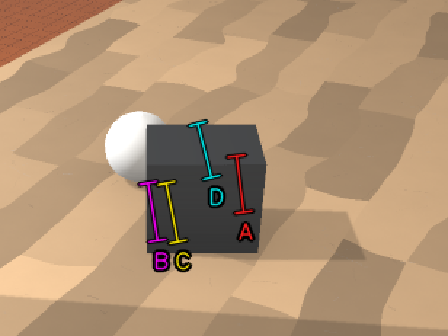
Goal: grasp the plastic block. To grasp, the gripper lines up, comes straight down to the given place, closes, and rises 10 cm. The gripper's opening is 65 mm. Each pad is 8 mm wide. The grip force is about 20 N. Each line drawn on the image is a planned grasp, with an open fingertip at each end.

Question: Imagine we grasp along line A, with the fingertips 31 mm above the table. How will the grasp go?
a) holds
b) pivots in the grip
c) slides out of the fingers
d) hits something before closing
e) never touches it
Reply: a
